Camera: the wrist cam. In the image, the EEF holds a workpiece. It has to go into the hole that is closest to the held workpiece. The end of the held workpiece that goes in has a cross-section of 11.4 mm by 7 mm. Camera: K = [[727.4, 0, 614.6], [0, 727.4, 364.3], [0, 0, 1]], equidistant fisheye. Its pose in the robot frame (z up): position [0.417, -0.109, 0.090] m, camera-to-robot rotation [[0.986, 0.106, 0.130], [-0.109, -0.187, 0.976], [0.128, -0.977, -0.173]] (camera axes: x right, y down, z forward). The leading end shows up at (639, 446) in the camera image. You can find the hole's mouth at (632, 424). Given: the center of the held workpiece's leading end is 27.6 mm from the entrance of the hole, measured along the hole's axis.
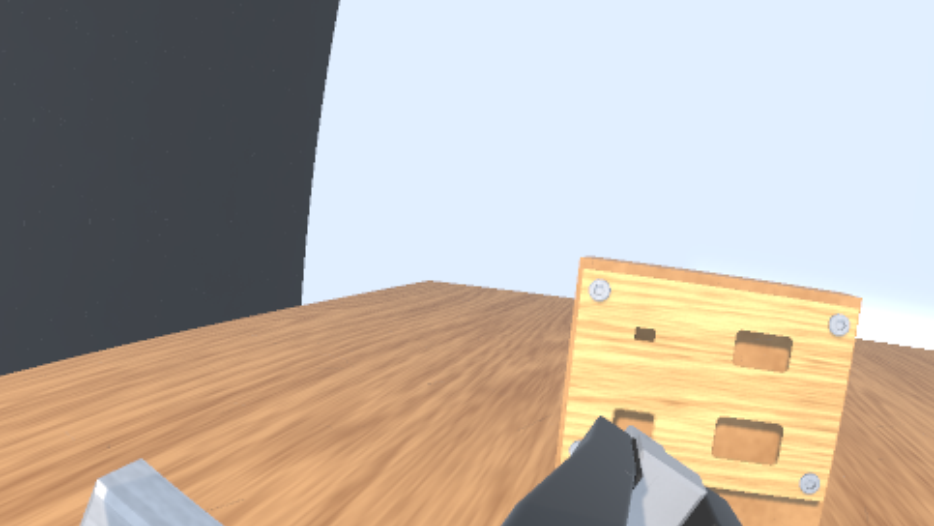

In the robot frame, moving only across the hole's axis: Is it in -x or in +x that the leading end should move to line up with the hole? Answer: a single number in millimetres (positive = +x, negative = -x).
-3.6
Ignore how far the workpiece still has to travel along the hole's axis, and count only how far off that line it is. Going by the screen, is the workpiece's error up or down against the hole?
The error is up on the screen.
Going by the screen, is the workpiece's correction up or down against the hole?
The correction is down on the screen.
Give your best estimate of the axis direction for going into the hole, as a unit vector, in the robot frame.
[0.20, 0.98, 0.00]
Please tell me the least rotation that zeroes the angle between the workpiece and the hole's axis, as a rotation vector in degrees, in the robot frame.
[2, 0, -6]
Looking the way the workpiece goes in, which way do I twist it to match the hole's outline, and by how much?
Counterclockwise, 28°
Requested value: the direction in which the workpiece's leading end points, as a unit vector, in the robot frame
[0.09, 0.99, -0.04]
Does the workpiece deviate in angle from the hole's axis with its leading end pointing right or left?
Left
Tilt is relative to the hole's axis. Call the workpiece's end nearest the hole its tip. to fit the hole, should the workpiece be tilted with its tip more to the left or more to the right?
right
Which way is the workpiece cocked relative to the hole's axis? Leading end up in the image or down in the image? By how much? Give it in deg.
1° down
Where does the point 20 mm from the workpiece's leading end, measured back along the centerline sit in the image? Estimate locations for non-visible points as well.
(644, 468)
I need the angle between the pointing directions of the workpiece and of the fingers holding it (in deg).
0
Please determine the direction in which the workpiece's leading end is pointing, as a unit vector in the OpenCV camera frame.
[-0.02, -0.14, 0.99]
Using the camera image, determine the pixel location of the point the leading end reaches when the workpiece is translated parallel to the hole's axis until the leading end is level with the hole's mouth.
(645, 421)
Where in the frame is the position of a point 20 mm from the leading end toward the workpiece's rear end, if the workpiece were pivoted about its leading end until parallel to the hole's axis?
(634, 469)
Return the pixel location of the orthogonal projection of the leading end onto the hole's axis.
(625, 450)
